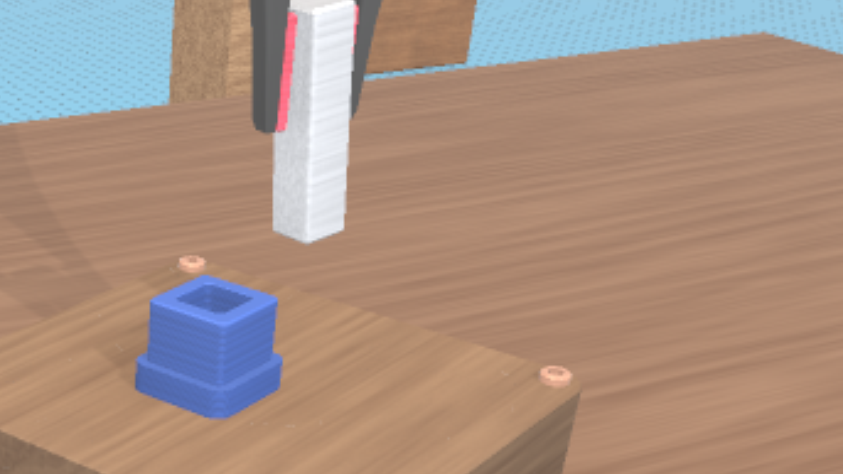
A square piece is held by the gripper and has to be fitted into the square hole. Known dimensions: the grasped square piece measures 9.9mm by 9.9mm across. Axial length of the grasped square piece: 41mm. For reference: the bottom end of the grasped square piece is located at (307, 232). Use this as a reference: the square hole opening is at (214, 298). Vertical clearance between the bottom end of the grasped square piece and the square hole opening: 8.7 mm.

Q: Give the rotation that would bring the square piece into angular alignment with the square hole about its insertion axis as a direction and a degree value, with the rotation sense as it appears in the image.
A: anticlockwise 13 deg

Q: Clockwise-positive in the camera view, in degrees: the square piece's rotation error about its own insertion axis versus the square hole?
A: 13°
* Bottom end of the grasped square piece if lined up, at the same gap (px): (217, 252)

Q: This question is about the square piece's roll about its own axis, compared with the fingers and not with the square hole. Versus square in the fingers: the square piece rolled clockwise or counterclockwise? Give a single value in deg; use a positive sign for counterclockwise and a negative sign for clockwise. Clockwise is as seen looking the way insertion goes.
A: 5
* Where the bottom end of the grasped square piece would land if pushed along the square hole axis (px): (302, 277)

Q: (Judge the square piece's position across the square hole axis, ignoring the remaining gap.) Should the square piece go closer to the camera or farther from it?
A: Closer

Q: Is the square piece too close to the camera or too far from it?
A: Too far
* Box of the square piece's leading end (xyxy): [274, 220, 341, 244]
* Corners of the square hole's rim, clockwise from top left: (173, 298), (208, 282), (255, 297), (220, 314)
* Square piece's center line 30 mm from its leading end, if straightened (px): (326, 64)

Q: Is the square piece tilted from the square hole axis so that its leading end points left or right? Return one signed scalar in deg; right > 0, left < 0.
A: 4
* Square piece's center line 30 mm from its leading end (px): (313, 66)
